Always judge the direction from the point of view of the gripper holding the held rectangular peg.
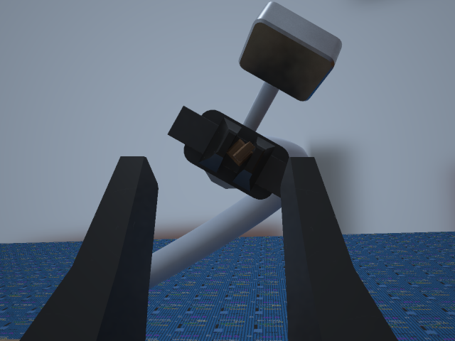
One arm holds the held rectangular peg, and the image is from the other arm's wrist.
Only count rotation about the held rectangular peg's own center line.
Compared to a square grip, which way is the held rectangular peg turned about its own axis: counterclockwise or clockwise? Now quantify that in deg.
counterclockwise, 17.7 degrees
